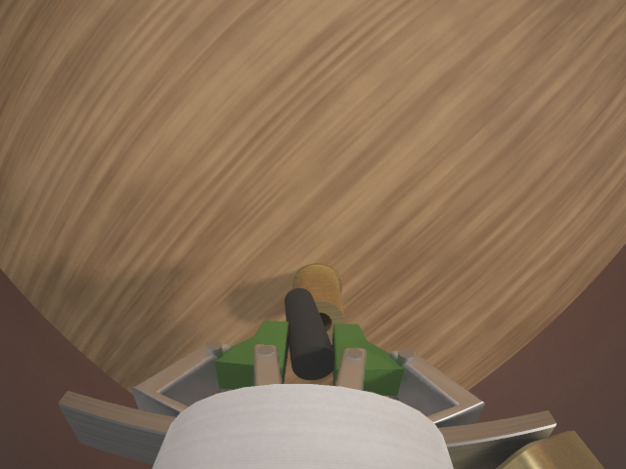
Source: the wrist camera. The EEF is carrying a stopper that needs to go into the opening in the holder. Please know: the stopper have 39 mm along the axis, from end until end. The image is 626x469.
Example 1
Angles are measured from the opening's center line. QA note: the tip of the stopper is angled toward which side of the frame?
Left

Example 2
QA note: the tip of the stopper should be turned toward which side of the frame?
Right

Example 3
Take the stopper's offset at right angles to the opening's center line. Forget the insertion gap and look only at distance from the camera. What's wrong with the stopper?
Too close to the camera.

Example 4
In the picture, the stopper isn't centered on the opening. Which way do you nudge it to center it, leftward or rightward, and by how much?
Rightward, 9.0 mm

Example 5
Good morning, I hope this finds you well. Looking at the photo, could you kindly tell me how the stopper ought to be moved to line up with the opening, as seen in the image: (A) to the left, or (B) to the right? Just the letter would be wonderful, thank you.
B

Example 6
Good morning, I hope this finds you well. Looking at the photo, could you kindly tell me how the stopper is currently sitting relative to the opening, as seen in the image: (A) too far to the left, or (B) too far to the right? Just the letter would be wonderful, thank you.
A
